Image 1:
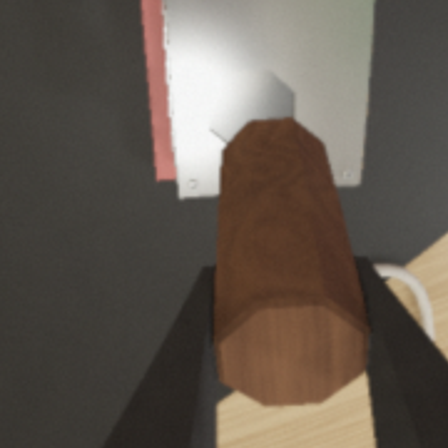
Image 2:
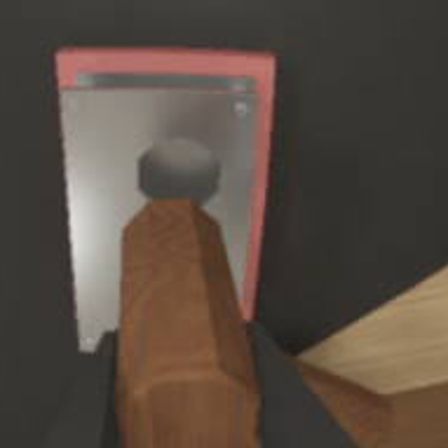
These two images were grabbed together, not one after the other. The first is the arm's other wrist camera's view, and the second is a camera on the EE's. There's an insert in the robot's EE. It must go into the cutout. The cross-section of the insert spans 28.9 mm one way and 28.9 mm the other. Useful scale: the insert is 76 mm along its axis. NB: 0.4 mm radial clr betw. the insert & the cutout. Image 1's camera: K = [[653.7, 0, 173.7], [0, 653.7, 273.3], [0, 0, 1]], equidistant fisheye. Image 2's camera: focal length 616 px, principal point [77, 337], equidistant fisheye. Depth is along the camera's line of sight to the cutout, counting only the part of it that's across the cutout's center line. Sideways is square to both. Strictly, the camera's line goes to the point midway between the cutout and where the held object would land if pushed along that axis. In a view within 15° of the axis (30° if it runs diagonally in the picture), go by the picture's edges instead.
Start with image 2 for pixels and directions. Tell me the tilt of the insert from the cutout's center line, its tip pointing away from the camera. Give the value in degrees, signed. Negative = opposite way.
0.7
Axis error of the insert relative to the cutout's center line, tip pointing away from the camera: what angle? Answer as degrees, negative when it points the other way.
0.7
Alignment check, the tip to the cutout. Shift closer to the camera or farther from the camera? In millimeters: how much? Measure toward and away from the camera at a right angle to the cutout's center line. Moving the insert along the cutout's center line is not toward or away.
closer, 2.9 mm
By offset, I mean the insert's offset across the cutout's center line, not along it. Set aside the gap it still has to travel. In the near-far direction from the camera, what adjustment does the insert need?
Move it nearer the camera.
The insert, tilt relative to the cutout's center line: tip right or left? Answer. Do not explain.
left
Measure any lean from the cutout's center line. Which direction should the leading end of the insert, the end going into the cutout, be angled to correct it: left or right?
right
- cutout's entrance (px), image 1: [252, 111]
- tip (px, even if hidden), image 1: [273, 163]
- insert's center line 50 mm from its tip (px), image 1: [285, 273]
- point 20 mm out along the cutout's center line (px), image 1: [262, 137]
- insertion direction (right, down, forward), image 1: [-0.06, -0.62, 0.78]
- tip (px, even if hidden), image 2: [171, 241]
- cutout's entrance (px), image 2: [178, 177]
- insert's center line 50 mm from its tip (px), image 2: [182, 346]
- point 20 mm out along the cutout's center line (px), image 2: [174, 201]
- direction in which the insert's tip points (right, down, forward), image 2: [0.07, -0.62, 0.78]
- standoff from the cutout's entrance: 42.1 mm
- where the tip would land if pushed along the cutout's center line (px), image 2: [180, 185]
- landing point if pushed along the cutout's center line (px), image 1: [249, 103]
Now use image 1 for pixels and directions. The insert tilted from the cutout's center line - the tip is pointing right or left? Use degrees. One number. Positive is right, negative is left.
7.0
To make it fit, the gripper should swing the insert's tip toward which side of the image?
Left
